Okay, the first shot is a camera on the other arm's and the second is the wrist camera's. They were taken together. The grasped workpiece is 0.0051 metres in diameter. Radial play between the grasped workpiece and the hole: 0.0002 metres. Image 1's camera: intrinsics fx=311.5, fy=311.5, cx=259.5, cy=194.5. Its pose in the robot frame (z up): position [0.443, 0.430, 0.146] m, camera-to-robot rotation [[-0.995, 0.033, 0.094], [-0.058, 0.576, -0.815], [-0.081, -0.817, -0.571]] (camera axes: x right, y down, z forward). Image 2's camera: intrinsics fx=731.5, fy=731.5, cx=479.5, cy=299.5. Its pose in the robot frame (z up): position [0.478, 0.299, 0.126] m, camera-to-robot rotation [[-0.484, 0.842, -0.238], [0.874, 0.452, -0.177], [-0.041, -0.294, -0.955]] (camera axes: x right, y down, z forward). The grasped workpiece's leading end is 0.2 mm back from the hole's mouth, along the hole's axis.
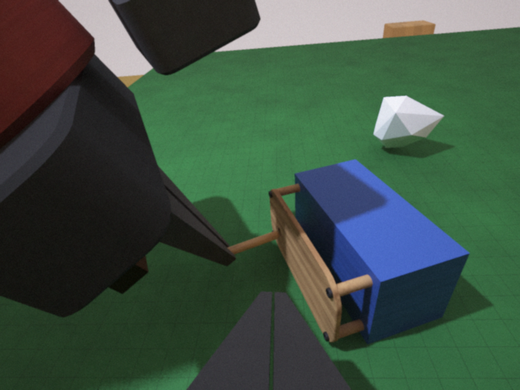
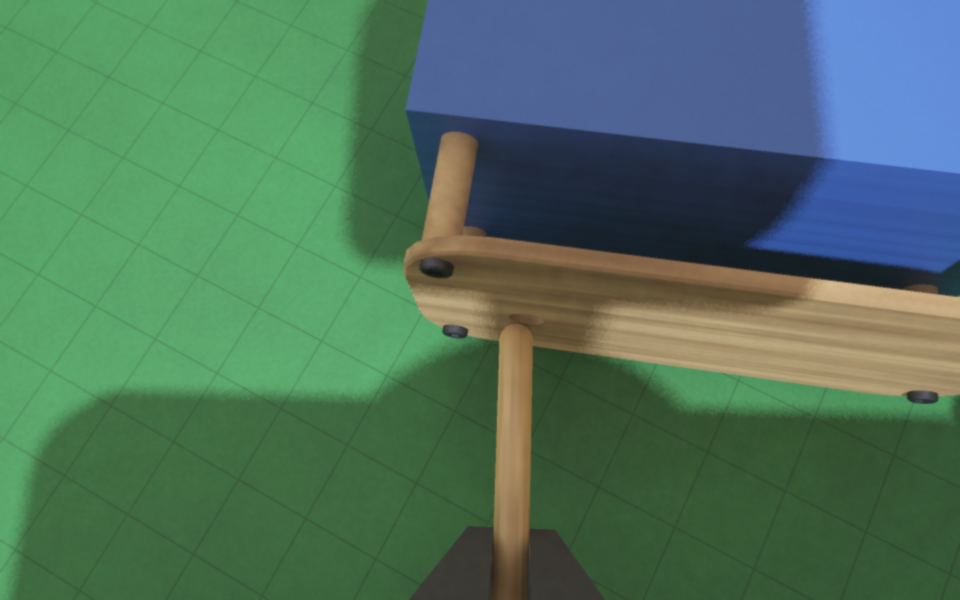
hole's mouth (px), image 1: (279, 231)
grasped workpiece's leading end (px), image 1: (278, 233)
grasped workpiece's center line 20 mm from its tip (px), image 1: (248, 244)
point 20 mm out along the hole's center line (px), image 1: (248, 240)
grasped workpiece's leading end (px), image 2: (516, 324)
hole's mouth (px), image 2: (526, 319)
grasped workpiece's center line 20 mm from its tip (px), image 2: (513, 454)
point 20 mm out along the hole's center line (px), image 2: (507, 451)
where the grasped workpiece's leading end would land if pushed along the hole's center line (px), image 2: (516, 323)
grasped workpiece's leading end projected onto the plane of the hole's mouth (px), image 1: (279, 233)
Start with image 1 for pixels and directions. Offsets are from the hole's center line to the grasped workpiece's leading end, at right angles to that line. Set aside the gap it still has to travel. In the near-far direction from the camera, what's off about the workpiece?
It's too far from the camera.
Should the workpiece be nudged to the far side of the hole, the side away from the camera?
No
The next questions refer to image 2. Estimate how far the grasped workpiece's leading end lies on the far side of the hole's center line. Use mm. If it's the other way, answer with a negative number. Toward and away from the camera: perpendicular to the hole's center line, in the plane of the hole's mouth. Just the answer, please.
3
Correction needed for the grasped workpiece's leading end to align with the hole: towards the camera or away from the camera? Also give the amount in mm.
3 mm towards
